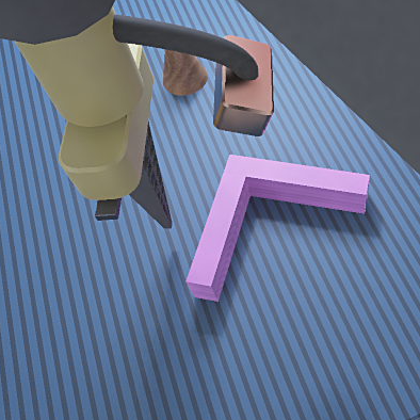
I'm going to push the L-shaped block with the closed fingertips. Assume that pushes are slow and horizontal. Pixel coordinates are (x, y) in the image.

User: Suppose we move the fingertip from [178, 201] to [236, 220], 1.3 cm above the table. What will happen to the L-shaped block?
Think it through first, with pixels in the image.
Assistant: In the image, it goes mostly right.
The center of mass is at [263, 206].
The push's line passes below the center of mass.
Pushing right, below the center of mass, turns it counterclockwise.
Answer: It slides, and turns counterclockwise by about 10° (seen from above).
